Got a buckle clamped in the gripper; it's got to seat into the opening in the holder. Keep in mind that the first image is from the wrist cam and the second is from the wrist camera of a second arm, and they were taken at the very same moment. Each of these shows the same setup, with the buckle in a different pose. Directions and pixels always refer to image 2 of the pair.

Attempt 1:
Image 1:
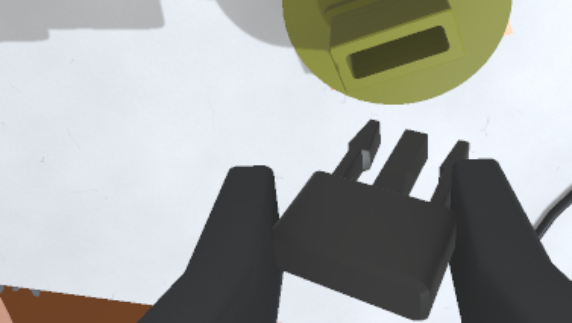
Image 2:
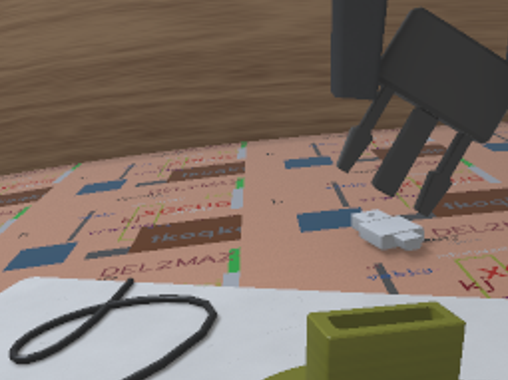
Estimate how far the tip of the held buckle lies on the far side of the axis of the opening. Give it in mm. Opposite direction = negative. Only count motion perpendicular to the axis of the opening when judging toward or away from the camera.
+8.2
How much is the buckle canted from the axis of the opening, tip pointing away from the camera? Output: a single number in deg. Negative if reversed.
-8
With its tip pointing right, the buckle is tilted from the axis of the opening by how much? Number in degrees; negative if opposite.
-24
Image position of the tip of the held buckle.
(381, 191)

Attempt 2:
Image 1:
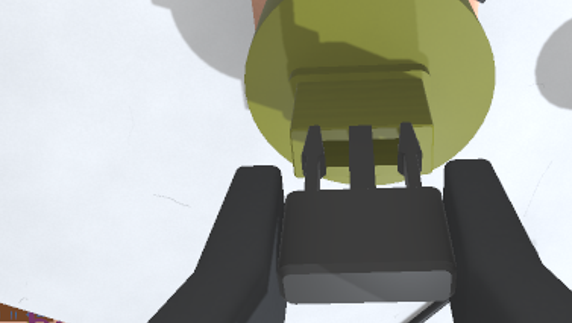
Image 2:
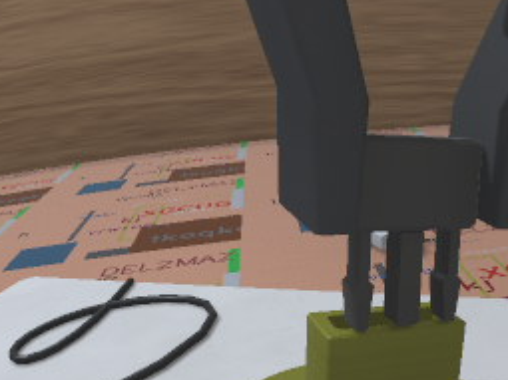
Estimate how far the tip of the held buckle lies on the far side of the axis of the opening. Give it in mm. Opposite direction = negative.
-4.8
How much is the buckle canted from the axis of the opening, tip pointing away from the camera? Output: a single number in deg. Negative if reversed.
-4
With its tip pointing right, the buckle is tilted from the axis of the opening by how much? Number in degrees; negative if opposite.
+2
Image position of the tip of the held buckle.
(400, 321)

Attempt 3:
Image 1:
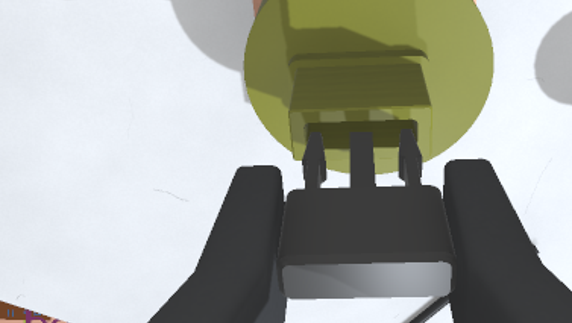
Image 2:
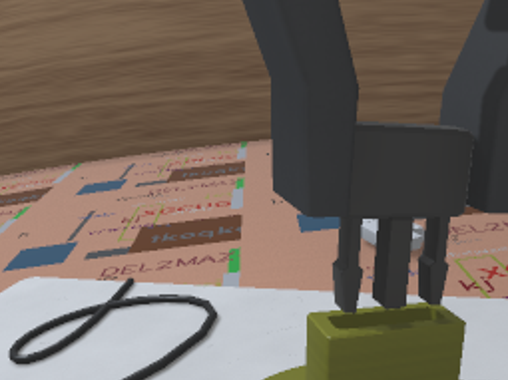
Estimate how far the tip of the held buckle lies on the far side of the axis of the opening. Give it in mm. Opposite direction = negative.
0.0
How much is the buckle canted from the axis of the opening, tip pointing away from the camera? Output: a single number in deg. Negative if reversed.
0
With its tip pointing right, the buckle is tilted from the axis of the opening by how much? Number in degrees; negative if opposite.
0
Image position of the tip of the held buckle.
(388, 303)

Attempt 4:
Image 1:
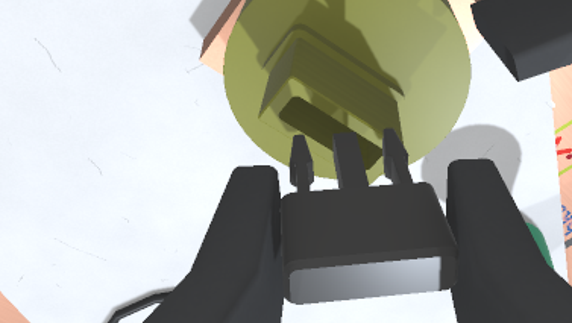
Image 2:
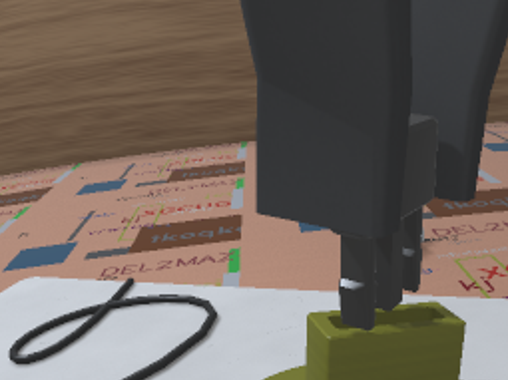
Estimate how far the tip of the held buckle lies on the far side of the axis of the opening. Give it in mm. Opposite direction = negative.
-2.3
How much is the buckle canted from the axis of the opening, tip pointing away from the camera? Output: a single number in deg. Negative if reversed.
+7
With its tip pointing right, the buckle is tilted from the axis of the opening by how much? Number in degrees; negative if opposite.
+3
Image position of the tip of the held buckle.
(382, 304)
